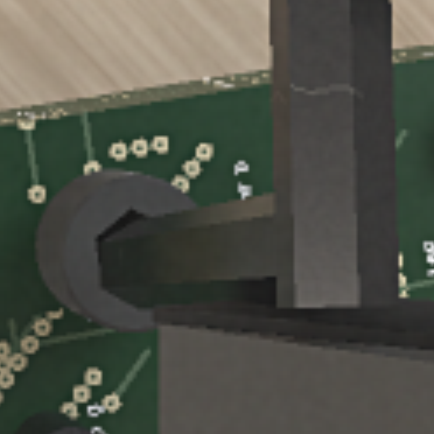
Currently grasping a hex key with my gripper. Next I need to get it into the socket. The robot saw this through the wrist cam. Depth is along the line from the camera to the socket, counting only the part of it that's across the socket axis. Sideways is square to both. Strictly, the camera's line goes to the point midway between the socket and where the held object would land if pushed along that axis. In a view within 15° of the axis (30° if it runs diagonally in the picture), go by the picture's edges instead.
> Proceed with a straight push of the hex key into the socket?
Not yet. Tilt the hex key's rear end 6° toward the bottom of the picture and 4° away from the viewer, pivoting on its tip. Twist it 9° anticlockwise, as seen from its rear end. Move the hex key 1 mm toward the top of the picture and 2 mm away from the viewer. Then slide it straight in.
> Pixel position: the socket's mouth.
(137, 254)
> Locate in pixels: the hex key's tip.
(136, 264)
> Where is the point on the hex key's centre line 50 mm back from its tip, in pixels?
(331, 243)
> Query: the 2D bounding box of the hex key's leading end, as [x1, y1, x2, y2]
[103, 228, 168, 300]
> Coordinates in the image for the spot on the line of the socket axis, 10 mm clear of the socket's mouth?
(169, 265)
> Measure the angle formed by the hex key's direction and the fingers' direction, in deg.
29°
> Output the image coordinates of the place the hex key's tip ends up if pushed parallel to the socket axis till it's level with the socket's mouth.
(117, 257)
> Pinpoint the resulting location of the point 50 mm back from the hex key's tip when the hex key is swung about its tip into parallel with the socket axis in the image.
(354, 347)
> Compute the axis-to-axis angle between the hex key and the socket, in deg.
7°
